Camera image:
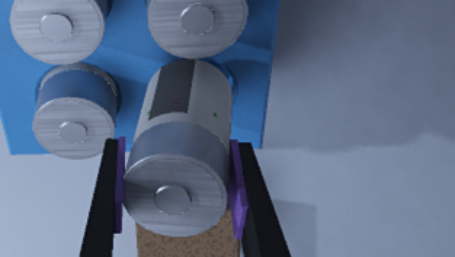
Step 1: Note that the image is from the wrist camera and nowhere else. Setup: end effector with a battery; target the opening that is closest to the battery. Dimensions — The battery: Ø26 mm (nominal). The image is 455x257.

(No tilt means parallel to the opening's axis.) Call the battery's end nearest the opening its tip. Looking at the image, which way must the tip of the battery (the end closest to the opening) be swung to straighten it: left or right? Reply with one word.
left

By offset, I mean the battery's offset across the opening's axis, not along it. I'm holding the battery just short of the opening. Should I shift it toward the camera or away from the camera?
I should shift it away from the camera.

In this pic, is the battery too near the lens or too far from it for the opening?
Too near

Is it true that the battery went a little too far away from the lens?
No

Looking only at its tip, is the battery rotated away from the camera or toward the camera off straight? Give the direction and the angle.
Away from the camera, 9°

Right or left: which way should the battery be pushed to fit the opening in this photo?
It should be pushed to the right.
